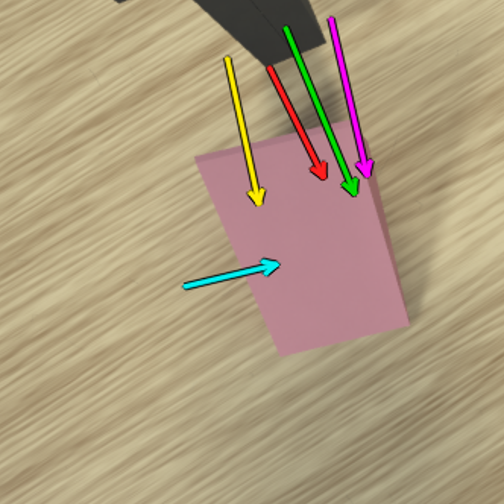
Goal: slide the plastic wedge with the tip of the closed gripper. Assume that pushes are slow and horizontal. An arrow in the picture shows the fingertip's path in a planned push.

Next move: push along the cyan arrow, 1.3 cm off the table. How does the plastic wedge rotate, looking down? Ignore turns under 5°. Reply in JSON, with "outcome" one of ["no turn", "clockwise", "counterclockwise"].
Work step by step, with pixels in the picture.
The push goes from [185, 286] to [276, 264].
In the picture, it goes mostly right.
The center of mass is at [311, 219].
The push's line passes below the center of mass.
Pushing right, below the center of mass, turns it counterclockwise.
Answer: {"outcome": "counterclockwise"}
